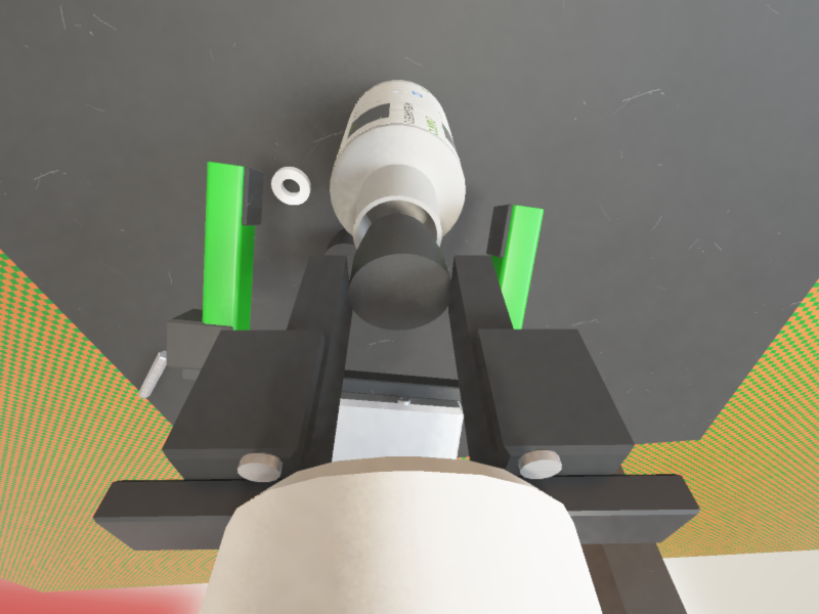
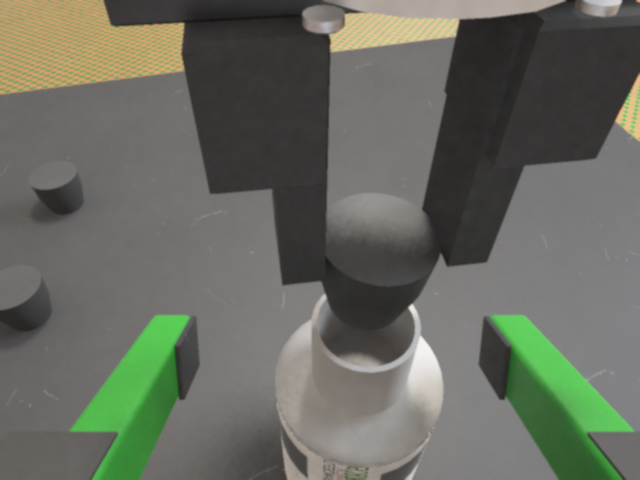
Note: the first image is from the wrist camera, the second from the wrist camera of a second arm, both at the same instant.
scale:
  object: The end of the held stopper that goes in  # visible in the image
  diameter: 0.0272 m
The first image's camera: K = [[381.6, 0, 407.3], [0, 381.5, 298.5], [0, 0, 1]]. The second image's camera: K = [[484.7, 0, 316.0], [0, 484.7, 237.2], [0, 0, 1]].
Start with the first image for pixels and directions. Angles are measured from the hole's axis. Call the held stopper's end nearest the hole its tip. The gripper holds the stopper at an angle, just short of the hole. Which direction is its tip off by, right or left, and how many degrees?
Left, 2.9 degrees
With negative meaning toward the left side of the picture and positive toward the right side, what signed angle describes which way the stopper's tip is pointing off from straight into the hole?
-2.9°
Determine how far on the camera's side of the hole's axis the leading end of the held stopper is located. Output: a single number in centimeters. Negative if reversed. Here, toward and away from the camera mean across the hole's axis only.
0.31
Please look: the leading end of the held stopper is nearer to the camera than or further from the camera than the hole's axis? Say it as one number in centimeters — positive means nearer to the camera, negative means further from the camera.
0.31
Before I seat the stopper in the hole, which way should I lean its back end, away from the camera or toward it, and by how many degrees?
Toward the camera, by 3.1 degrees.
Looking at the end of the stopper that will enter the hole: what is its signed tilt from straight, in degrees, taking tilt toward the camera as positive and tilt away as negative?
3.1°
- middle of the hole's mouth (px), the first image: (397, 237)
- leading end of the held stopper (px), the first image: (396, 242)
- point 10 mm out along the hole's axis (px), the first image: (397, 253)
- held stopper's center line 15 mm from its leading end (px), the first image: (399, 271)
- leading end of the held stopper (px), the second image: (365, 296)
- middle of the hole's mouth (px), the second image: (365, 322)
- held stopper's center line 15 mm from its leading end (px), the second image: (373, 262)
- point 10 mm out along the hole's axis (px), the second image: (368, 301)
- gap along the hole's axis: 0.81 cm
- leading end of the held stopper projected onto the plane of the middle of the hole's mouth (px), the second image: (362, 313)
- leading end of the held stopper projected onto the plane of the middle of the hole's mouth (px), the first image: (396, 229)
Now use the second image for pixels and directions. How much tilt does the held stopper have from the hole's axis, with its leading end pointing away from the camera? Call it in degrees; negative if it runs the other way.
2.1
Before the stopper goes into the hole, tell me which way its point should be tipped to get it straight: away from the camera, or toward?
Toward
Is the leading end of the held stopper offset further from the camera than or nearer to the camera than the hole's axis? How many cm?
0.29 cm further
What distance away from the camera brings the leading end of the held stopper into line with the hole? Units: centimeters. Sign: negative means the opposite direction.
-0.29
